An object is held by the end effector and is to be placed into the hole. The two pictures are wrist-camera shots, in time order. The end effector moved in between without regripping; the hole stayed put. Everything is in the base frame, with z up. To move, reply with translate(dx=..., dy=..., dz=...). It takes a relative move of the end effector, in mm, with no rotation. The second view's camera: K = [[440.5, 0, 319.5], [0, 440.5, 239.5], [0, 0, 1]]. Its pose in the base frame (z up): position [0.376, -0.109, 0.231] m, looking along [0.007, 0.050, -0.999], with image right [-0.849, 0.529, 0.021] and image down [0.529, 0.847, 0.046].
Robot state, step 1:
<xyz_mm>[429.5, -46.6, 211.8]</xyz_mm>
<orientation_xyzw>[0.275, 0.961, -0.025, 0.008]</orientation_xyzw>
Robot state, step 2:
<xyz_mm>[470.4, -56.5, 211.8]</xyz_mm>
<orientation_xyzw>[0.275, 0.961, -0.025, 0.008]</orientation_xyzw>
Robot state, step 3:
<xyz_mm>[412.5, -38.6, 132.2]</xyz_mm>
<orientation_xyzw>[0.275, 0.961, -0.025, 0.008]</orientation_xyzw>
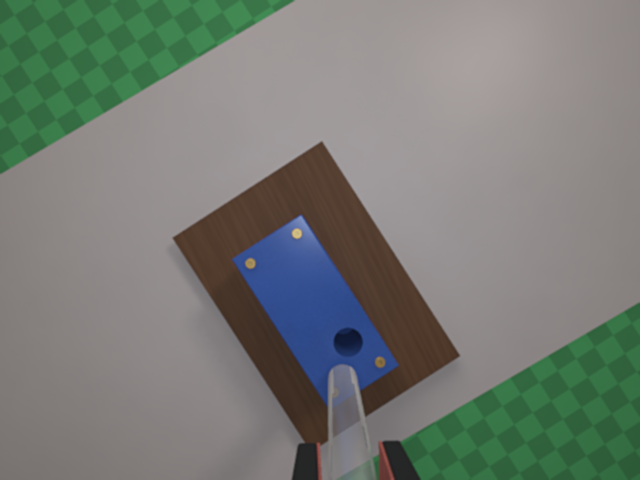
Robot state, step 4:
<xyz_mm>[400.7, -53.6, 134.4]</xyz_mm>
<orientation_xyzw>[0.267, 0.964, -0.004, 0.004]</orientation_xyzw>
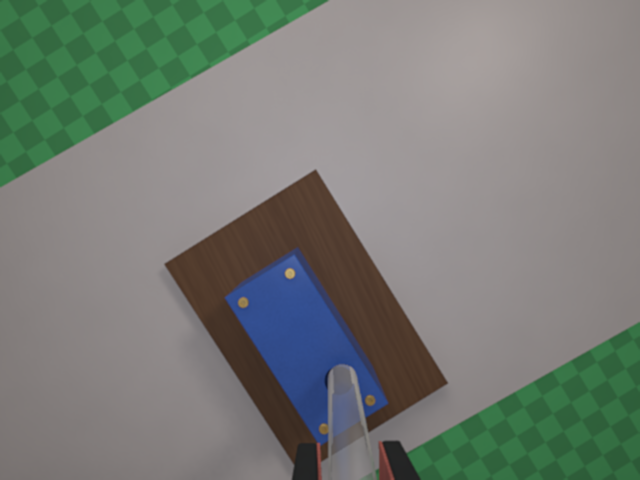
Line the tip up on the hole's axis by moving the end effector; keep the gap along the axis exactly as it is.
translate(dx=2.6, dy=2.3, dz=0.0)

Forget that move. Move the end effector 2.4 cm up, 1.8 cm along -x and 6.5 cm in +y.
translate(dx=-18.0, dy=65.0, dz=24.0)
